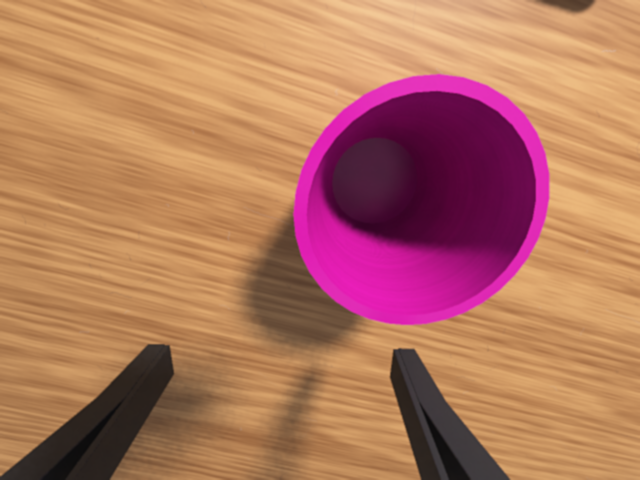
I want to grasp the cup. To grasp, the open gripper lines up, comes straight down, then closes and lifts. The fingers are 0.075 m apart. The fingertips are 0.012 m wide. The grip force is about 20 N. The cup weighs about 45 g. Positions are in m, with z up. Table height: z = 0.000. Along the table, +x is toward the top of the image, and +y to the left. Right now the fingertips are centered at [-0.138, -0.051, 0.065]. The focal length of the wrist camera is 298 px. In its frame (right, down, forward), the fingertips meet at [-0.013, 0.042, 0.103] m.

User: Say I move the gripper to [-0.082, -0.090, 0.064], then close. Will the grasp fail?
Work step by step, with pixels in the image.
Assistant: Open fingertips: [279, 196] and [538, 202]
Their height above the table: 0.064 m
Way in: clear.
The fingers overlap it by 0.007 m from their tips.
Width at the pads: 0.067 m
Once gripped, the pads press on it head-on.
Weight: about 45 g
Center of mass: [388, 192], 0.005 m horizontally from the middle of where it's gripped
The pads can hold that.
Answer: No

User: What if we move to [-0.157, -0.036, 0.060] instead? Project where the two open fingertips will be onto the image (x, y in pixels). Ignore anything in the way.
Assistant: [145, 392] and [344, 395]

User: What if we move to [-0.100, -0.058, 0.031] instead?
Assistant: [212, 225] and [393, 230]

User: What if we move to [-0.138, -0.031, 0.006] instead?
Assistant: [184, 281] and [326, 284]

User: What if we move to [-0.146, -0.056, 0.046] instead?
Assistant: [209, 342] and [391, 345]

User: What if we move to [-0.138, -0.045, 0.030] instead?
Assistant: [194, 305] and [359, 308]

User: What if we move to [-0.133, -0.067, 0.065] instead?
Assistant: [217, 347] and [438, 351]

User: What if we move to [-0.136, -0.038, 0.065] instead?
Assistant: [133, 355] and [353, 359]

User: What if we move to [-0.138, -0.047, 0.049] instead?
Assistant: [179, 330] and [369, 333]
